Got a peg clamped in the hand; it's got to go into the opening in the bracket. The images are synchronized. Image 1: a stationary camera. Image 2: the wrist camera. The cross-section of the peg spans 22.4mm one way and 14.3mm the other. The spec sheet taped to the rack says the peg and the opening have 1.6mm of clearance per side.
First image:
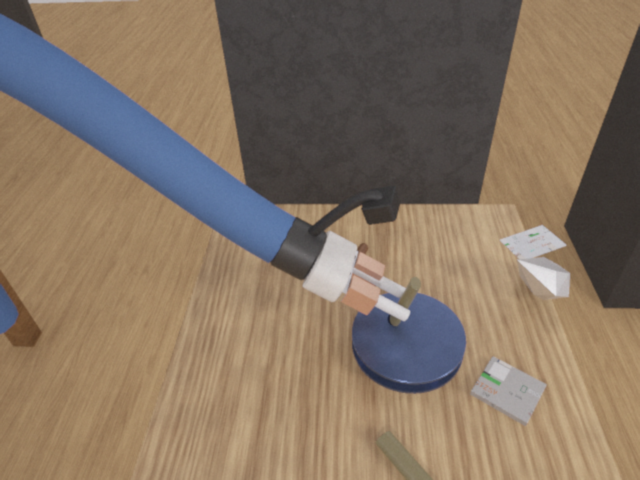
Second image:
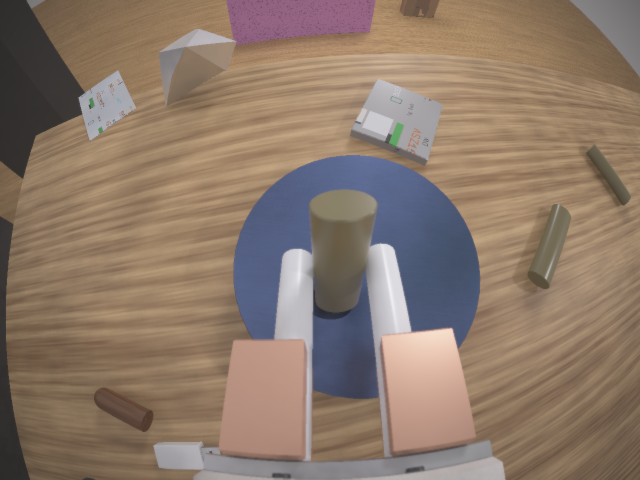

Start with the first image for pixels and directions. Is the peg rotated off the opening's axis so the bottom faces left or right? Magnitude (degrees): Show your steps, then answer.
Bottom at [394, 319]
50 mm back along its center line: [408, 295]
If it were straight, that would be at [397, 293]
The difference has a component of 11.5 px right
At about 0.82 px/mm, that's 11.5 / 0.82 = 14.0 mm
Its top leans asin(14.0 / 50) = 16° that way, so its bottom points left
So: Left, 16 degrees
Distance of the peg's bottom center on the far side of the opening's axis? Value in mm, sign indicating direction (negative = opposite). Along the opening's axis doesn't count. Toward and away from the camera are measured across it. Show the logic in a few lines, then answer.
Bottom at [394, 319], opening at [394, 317]
Gap along the axis ≈ 2.1 mm
Pushed straight in, it lands at [394, 320]
Its miss has a component of 2.6 px closer to the camera
Scale that way ≈ 0.59 px/mm
Offset = 2.6 / 0.59 = 4.4 mm
So: -4.4
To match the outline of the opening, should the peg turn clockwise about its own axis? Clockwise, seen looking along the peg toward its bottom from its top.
Yes
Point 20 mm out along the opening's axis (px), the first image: [395, 308]
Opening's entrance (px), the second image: [328, 303]
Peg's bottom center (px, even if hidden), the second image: [337, 300]
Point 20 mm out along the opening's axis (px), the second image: [331, 297]
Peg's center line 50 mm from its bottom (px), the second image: [340, 245]
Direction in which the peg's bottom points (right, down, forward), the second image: [0.02, 0.58, 0.81]
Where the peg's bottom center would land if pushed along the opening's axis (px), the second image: [336, 300]
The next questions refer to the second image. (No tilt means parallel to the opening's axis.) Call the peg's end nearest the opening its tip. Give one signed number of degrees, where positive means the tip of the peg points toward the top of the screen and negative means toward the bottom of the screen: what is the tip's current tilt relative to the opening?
-16
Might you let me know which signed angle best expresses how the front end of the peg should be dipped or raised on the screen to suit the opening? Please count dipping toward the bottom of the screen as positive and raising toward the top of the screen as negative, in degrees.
-16°
